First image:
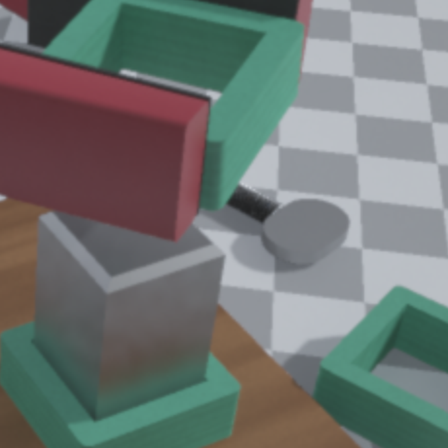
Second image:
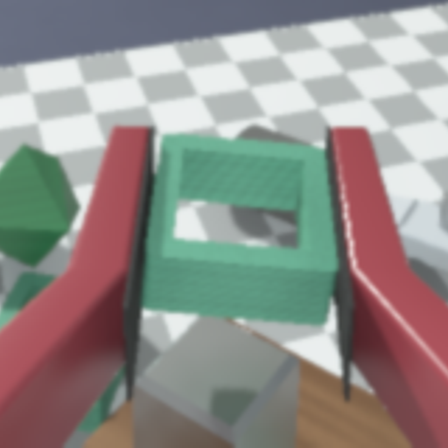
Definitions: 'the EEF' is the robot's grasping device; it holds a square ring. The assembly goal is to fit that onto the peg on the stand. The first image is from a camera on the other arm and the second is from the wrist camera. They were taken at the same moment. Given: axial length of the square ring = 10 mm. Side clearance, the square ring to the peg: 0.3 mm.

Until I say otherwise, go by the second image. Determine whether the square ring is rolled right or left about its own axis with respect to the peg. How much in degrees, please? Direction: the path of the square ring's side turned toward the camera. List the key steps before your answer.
Across its lower end, its midline runs from [148, 241] to [322, 257]
Matched to the peg, that would run from [166, 208] to [310, 293]
So it's rolled about 33° right
=> right, 33°
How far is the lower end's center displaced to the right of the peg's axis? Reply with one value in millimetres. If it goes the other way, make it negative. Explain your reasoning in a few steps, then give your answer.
Lower end at [235, 249], peg at [218, 364]
Gap along the axis ≈ 17.8 mm
Pushed straight on, it lands at [232, 348]
Its miss has a component of 13.5 px right
Scale that way ≈ 6.63 px/mm
Offset = 13.5 / 6.63 = 2.0 mm
=> 2.0
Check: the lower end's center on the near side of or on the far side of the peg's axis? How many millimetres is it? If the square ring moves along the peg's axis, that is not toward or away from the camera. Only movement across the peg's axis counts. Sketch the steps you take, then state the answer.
The second image: lower end at [235, 249], peg at [218, 364]
The first image: lower end at [159, 125], peg at [131, 227]
Let g be the gap along the axis, d the offset away from the second image's camera, and s the offset to the right in the second image
s ≈ 2.0 mm
In the second image it looks 14.8 mm out along the axis: 0.71 g + 0.7 d - 0.01 s = 14.8
In the first image it looks 12.5 mm out along the axis: 0.8 g - 0.22 d - 0.55 s = 12.5
Solving: g = 17.8 mm, d = 3.1 mm
=> far side, 3.1 mm
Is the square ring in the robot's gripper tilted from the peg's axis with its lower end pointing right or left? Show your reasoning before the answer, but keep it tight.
Lower end at [235, 249]
10 mm back along its center line: [243, 193]
If it were straight, that would be at [237, 190]
The difference has a component of 5.7 px right
At about 6.89 px/mm, that's 5.7 / 6.89 = 0.8 mm
Its upper end leans asin(0.8 / 10) = 5° that way, so its lower end points left
=> left
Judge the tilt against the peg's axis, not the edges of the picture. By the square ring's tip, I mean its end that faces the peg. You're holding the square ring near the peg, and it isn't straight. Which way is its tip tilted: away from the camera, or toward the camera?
away
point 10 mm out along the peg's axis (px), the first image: [138, 164]
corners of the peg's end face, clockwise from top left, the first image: [51, 211], [150, 182], [213, 244], [111, 277]
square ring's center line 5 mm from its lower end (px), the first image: [159, 89]
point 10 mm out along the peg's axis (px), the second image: [220, 308]
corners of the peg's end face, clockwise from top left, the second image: [206, 309], [289, 354], [232, 427], [145, 375]
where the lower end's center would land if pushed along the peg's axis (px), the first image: [145, 243]
